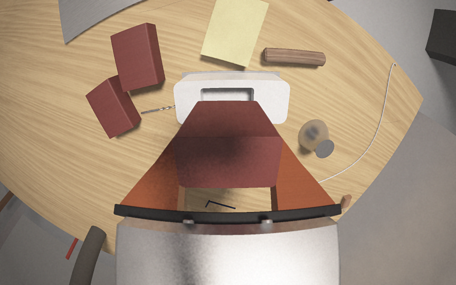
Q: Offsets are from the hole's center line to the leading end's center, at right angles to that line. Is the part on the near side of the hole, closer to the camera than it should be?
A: No

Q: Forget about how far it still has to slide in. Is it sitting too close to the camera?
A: No

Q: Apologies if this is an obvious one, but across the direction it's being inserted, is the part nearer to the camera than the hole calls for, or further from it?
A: further

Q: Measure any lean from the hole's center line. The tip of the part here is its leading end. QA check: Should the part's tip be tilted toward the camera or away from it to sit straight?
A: The tip should be tilted 4° toward the camera.
